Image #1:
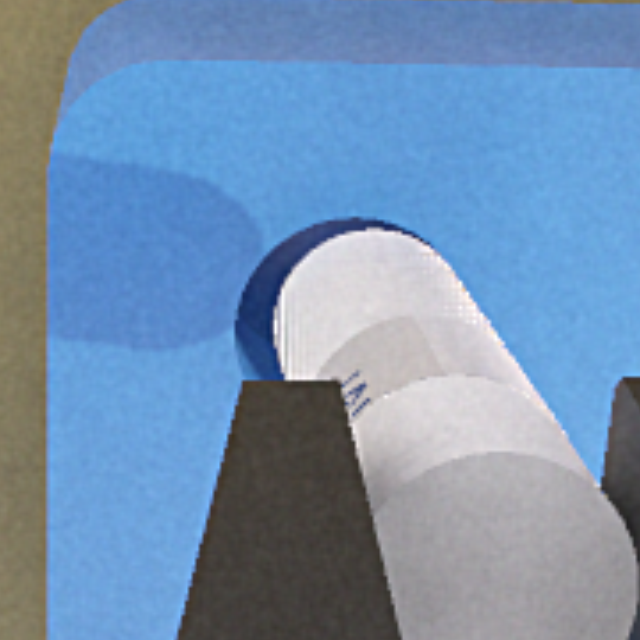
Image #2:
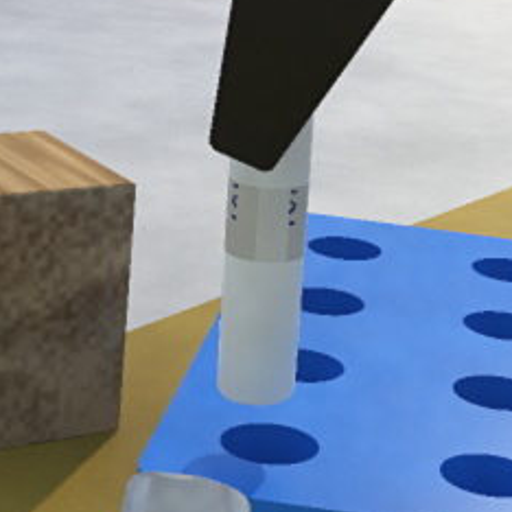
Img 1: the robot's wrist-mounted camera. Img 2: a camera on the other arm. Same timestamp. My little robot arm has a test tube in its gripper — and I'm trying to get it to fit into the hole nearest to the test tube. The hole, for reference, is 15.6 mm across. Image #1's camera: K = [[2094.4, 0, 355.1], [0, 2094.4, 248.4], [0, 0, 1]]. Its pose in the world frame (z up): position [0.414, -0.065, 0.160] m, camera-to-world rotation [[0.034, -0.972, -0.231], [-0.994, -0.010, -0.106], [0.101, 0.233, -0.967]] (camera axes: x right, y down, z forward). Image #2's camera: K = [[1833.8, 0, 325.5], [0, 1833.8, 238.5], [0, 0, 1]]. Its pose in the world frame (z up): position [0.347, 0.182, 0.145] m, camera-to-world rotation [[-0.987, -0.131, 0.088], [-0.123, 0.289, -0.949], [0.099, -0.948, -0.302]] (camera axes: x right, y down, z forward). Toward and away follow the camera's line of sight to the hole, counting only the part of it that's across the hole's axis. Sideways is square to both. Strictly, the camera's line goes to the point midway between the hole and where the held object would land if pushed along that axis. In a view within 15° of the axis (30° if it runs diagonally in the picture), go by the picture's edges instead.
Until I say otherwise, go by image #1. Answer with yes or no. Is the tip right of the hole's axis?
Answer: yes
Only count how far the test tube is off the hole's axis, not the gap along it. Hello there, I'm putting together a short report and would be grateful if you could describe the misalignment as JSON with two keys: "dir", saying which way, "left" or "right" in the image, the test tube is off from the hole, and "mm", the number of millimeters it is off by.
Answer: {"dir": "right", "mm": 1}
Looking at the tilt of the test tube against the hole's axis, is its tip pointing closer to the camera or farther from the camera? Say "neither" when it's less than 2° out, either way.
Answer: neither
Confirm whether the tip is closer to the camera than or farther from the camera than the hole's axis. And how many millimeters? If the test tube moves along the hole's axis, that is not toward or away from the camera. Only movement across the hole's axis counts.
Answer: 3 mm closer
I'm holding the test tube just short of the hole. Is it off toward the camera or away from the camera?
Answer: It's off toward the camera.
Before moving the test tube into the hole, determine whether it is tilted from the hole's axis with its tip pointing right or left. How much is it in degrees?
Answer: 1° left
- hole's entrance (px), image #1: (352, 332)
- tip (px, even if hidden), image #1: (370, 321)
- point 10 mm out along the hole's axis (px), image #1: (368, 376)
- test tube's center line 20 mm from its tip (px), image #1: (411, 412)
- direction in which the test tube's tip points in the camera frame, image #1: [-0.10, -0.21, 0.97]
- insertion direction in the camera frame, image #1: [-0.10, -0.23, 0.97]
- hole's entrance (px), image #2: (269, 443)
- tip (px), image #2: (255, 391)
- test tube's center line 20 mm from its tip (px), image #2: (263, 269)
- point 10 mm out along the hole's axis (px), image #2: (275, 384)
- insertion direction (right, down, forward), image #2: [-0.10, 0.95, 0.30]
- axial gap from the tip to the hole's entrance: 8 mm
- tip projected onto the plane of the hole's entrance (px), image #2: (250, 440)
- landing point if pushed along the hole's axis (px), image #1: (356, 288)
